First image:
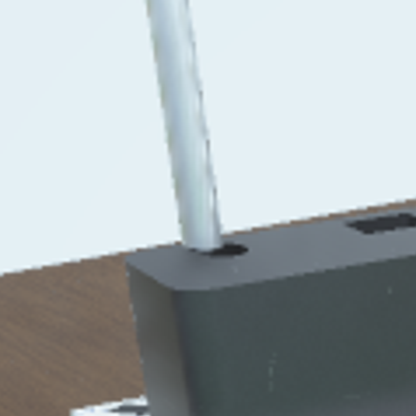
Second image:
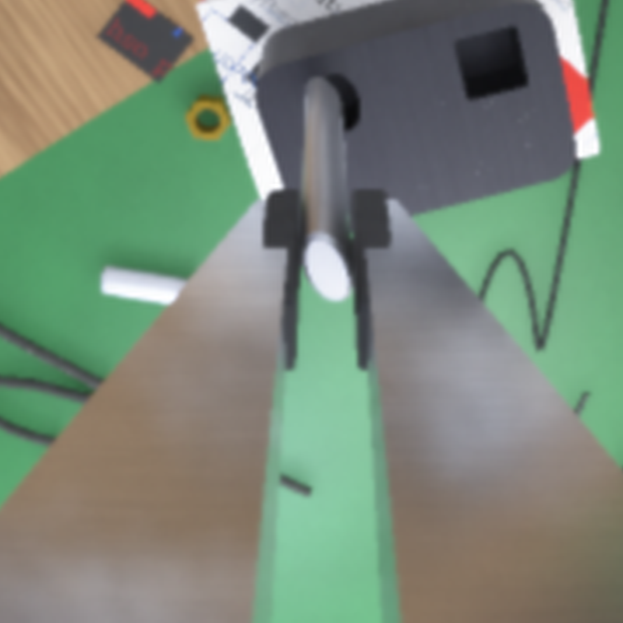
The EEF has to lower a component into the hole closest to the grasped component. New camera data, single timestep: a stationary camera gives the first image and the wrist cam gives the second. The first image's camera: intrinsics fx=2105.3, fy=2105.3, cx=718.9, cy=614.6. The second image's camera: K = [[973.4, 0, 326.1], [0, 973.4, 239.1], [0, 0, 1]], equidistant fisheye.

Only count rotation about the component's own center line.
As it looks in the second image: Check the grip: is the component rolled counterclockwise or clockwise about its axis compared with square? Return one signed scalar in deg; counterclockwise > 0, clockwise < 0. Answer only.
+20

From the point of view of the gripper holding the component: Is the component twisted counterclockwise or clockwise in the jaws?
Counterclockwise
